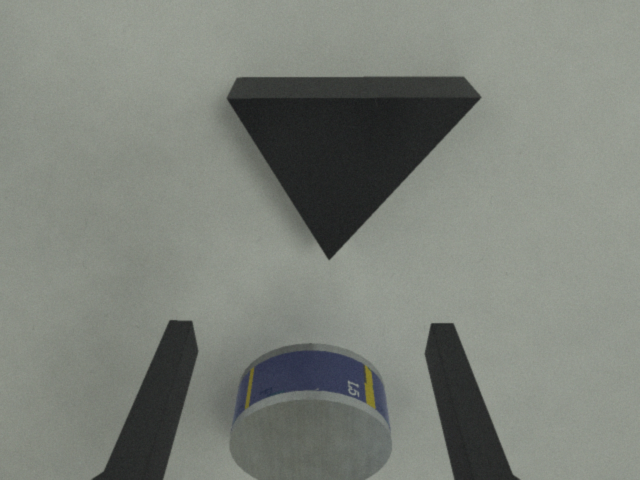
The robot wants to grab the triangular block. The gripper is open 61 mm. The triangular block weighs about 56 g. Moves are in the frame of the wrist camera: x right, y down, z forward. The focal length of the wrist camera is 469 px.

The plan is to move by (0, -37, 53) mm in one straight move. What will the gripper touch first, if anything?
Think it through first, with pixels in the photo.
Path of the gripper's tip: (311, 338) to (314, 209)
Height above the table: 86 mm to 22 mm
Nothing is in the way.
Answer: Nothing

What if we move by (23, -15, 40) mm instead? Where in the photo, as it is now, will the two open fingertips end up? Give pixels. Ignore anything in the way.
(291, 271) and (466, 273)

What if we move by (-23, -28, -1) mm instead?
(106, 229) and (340, 232)

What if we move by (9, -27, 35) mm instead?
(250, 236) and (430, 238)

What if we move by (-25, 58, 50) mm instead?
(163, 467) and (328, 468)

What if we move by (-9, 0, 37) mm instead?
(197, 314) and (376, 316)

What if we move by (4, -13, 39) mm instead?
(238, 276) and (413, 278)
